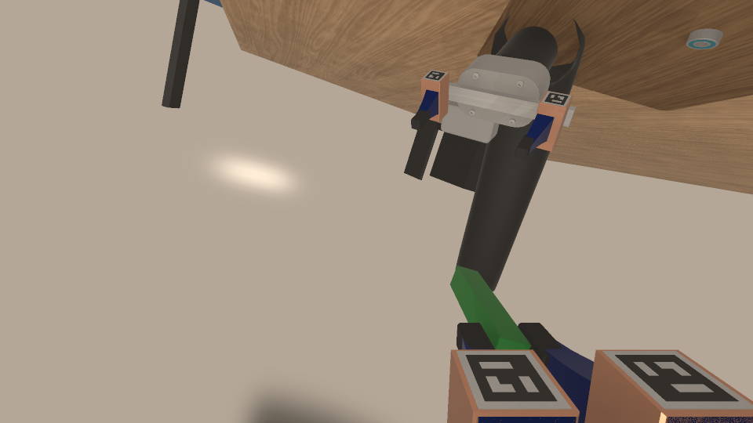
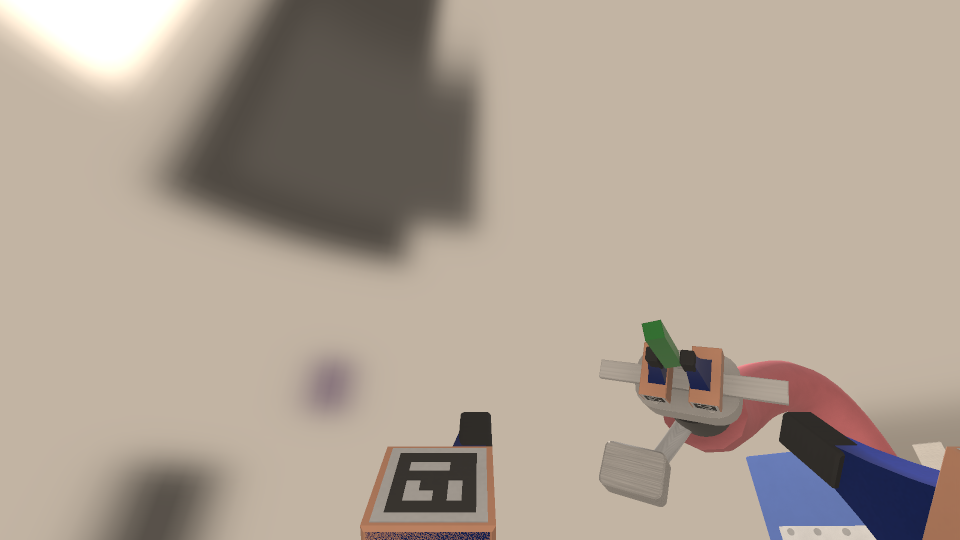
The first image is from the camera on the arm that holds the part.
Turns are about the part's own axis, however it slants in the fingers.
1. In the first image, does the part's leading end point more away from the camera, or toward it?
away

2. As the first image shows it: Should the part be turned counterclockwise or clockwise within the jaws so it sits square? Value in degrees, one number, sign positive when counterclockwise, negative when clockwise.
17.0
